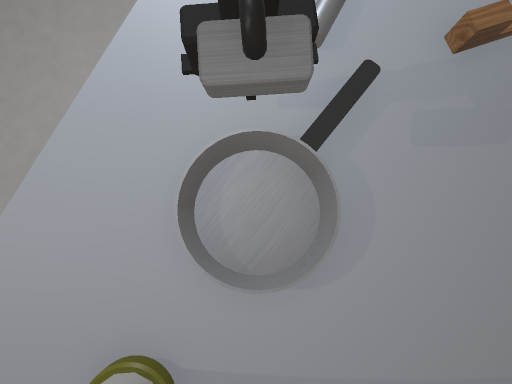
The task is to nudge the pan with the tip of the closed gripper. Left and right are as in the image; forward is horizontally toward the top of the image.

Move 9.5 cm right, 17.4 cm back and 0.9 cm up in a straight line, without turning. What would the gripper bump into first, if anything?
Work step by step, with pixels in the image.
Path of the gripper's tip: [250, 94] to [347, 255]
Height above the table: 3.0 cm to 3.9 cm
After 4.2 cm, a finger hits the pan at [264, 129].
Answer: The pan
